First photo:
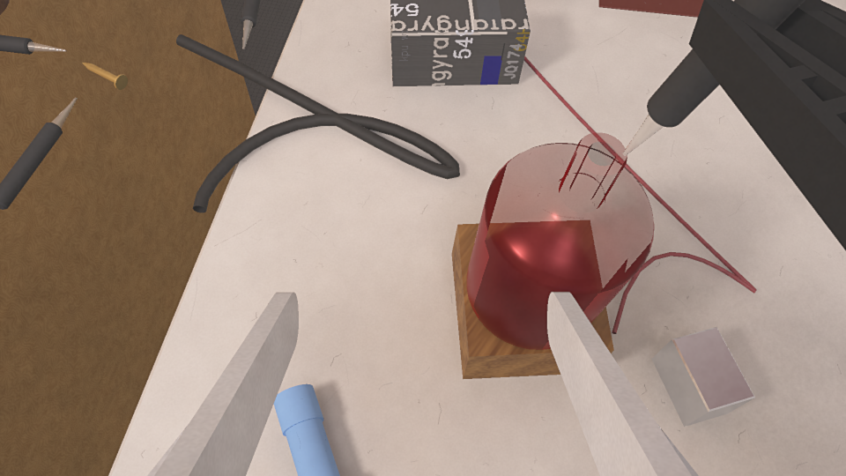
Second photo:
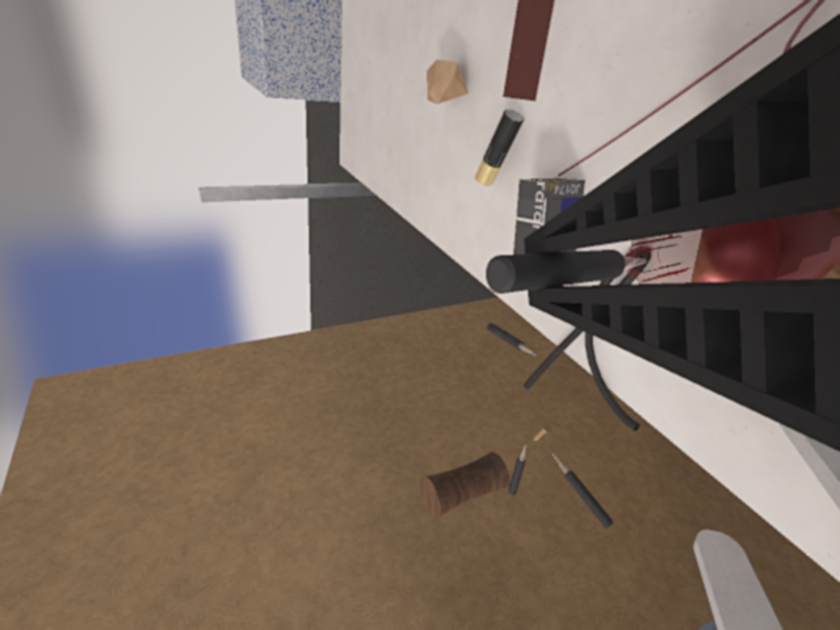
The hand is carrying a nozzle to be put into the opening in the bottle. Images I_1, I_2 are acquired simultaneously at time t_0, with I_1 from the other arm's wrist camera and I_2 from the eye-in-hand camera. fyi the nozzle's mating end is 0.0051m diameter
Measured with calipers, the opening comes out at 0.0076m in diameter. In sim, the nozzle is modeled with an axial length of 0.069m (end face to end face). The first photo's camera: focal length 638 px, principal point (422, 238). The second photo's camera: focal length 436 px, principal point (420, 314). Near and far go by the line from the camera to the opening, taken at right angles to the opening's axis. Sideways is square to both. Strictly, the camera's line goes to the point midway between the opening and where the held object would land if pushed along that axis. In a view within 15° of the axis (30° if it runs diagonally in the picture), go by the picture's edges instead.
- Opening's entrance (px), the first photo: (601, 153)
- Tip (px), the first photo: (624, 154)
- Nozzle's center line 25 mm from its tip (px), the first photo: (674, 100)
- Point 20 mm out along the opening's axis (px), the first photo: (626, 107)
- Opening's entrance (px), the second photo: (642, 261)
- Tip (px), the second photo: (644, 261)
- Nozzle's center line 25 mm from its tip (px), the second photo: (603, 265)
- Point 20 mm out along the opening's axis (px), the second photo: (605, 269)
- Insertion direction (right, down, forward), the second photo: [0.84, -0.18, 0.51]
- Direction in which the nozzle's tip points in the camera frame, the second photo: [0.78, -0.12, 0.61]
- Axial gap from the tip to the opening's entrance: 8.5 mm
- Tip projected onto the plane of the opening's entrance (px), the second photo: (660, 258)
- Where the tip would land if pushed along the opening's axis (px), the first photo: (614, 171)
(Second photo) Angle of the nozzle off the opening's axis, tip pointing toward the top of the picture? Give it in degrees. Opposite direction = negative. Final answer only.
-3
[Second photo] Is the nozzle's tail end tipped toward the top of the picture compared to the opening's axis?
Yes
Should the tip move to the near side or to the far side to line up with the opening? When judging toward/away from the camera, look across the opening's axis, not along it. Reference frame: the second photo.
Far side
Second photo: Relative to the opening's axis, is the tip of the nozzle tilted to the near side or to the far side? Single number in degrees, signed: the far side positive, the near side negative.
7
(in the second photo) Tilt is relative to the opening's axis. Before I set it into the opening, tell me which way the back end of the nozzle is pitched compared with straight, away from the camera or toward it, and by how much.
Toward the camera by 7°
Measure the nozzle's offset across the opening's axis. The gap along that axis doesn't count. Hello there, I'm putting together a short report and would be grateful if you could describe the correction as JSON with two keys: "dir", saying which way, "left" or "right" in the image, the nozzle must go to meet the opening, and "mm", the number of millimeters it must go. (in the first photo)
{"dir": "left", "mm": 5.0}
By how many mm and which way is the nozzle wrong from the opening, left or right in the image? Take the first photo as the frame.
5.0 mm right
